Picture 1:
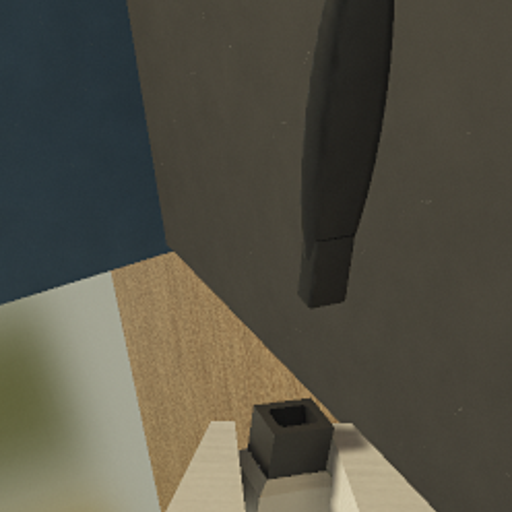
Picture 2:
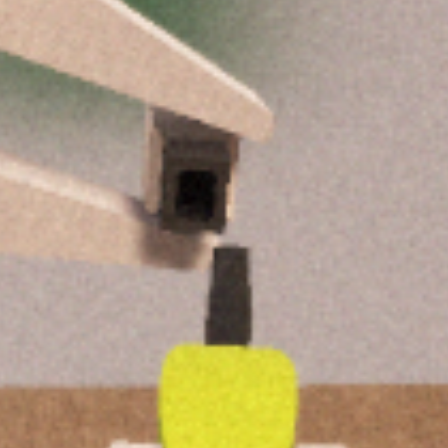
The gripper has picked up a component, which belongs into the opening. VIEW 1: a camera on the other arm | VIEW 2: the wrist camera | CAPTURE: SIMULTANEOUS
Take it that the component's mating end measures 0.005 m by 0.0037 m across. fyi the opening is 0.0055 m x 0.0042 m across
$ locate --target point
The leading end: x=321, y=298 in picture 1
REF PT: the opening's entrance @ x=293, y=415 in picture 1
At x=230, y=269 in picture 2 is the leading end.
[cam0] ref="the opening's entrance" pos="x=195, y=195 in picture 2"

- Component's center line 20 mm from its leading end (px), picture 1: x=341, y=137
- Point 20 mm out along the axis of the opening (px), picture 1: x=318, y=270
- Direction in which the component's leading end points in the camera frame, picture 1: [0.02, 0.76, 0.65]
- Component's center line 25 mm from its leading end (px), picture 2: x=227, y=342
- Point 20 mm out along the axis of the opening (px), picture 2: x=205, y=260
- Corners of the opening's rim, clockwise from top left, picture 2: x=178, y=169, x=217, y=171, x=213, y=221, x=174, y=219
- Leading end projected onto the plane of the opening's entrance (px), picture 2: x=221, y=221
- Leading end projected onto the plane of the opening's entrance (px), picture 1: x=303, y=400
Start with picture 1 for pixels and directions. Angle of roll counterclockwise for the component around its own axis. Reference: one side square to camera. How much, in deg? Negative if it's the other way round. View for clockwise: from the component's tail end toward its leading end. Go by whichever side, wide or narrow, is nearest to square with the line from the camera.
30
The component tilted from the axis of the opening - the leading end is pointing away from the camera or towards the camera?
Away
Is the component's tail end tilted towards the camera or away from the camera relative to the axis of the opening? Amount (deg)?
7° towards
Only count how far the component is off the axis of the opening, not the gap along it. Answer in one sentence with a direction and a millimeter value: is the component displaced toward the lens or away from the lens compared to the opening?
It is displaced 3.9 mm away from the lens.
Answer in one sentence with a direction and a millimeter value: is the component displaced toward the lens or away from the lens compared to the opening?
It is displaced 3.9 mm away from the lens.
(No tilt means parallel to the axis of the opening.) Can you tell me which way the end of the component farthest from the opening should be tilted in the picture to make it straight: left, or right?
Right
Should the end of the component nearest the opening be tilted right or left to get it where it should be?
left
